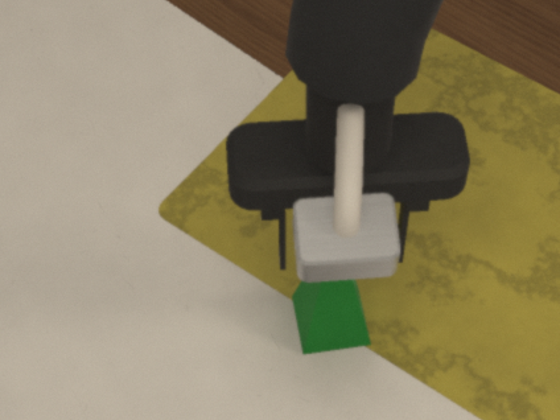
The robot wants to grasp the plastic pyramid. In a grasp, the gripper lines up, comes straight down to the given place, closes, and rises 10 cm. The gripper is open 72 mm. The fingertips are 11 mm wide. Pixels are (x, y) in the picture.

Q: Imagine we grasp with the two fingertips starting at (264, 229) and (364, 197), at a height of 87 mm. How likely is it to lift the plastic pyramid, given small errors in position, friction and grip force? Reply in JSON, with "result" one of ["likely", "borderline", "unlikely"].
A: {"result": "unlikely"}
